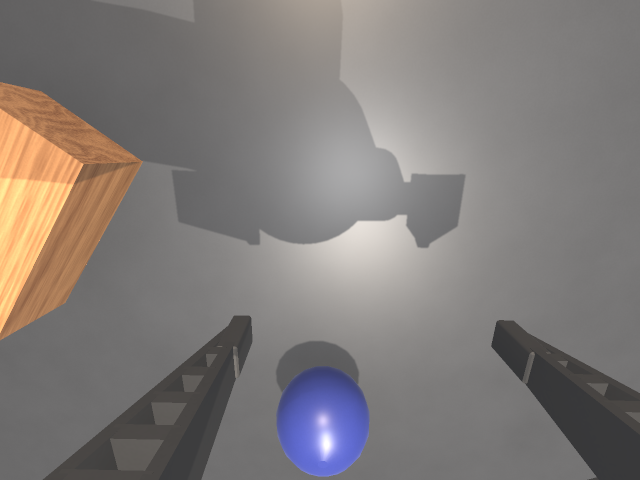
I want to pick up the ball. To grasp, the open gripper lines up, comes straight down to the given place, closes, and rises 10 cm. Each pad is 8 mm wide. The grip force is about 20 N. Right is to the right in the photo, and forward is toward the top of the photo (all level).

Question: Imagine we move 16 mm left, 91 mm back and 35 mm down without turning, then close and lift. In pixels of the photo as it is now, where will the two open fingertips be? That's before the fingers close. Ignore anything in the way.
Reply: (249, 431) and (399, 434)

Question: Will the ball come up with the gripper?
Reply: Yes

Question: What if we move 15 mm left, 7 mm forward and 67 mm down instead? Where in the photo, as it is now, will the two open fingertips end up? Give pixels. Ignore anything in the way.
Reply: (253, 249) and (401, 251)
